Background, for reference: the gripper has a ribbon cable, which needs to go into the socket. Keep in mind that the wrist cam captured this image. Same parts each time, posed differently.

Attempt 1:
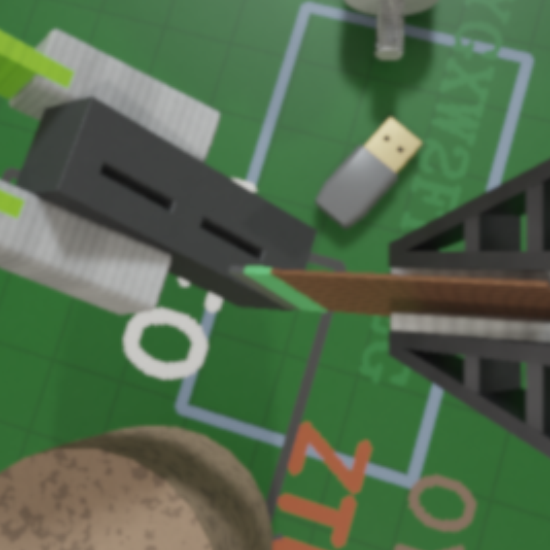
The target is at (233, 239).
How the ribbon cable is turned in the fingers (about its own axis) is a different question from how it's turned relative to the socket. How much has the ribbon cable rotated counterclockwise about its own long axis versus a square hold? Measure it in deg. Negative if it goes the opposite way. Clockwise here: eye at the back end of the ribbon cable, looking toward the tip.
-27
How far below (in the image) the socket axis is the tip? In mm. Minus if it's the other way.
8.1
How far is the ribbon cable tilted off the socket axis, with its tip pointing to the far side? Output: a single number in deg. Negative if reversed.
1
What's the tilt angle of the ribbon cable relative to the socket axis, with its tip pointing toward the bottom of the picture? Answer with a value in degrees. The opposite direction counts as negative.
-1
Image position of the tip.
(259, 287)
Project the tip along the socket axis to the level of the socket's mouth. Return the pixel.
(216, 285)

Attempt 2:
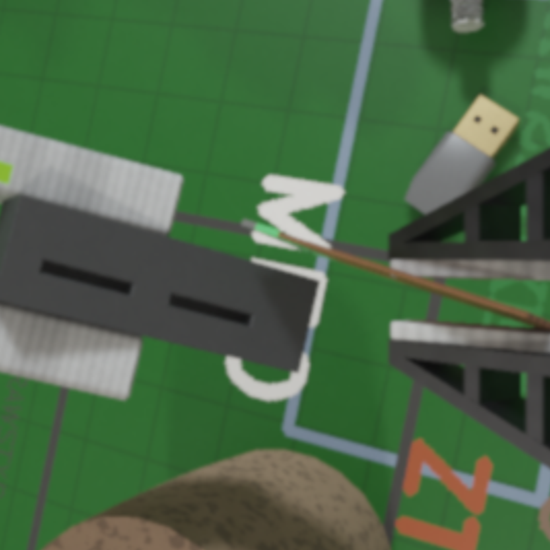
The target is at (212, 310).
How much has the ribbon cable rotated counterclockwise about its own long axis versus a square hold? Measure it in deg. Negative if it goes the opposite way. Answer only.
-17
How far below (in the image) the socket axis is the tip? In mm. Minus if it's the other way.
-12.8
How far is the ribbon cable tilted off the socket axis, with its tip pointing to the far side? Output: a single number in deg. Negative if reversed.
-11
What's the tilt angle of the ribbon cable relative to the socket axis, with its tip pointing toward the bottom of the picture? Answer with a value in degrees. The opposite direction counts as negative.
-12
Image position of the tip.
(273, 235)
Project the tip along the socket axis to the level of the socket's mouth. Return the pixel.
(265, 235)

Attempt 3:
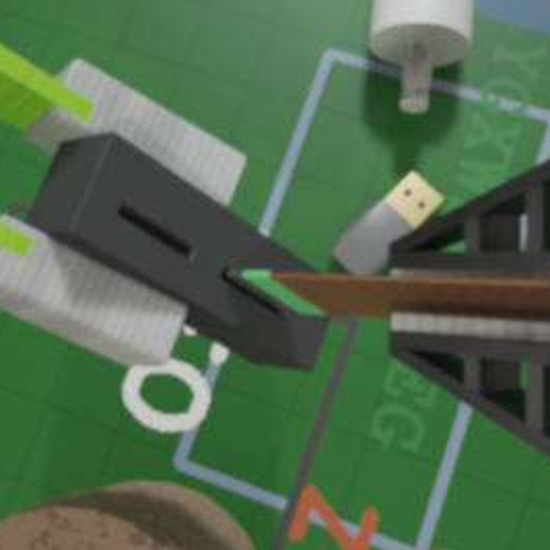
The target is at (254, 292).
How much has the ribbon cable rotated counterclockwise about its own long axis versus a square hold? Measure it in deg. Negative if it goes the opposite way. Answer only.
-26
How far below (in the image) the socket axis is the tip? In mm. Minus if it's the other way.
-0.2
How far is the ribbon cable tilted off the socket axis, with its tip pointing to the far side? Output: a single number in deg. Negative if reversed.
0
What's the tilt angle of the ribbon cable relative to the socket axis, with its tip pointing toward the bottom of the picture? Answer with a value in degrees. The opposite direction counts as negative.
0
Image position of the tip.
(257, 291)
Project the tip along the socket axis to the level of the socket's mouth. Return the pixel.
(255, 291)

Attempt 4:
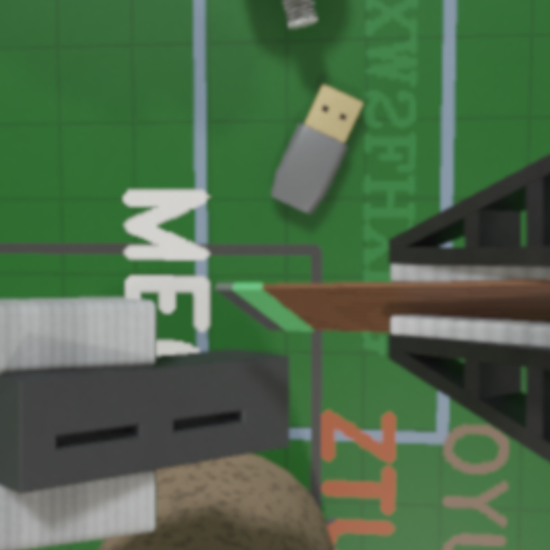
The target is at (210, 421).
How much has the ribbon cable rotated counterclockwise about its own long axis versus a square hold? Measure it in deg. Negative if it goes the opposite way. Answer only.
-30
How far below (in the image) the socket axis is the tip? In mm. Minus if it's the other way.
-19.2
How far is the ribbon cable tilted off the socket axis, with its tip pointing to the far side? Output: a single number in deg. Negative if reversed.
-5
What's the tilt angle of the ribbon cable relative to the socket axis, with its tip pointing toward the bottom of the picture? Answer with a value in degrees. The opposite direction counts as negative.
3
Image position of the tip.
(243, 307)
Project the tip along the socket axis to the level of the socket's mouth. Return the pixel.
(211, 305)

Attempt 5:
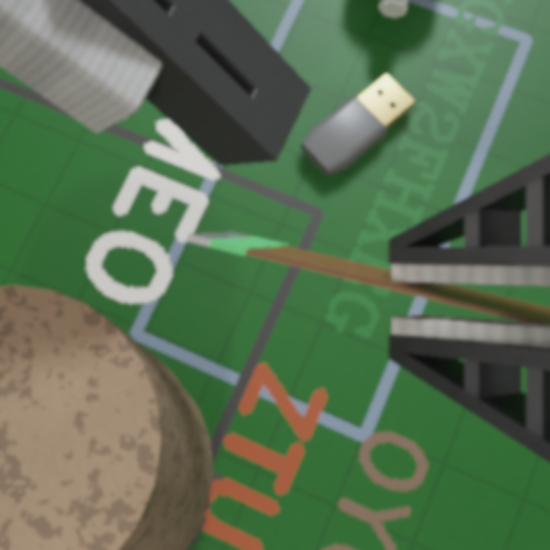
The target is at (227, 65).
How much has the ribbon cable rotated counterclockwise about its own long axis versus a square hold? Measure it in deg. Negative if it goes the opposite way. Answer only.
2
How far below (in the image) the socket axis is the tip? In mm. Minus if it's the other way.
26.9
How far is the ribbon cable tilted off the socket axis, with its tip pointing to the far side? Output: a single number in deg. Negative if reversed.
-18
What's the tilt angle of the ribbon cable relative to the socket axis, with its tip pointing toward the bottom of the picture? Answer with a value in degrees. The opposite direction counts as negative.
-14
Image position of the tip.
(211, 236)
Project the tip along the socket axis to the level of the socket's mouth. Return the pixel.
(169, 236)
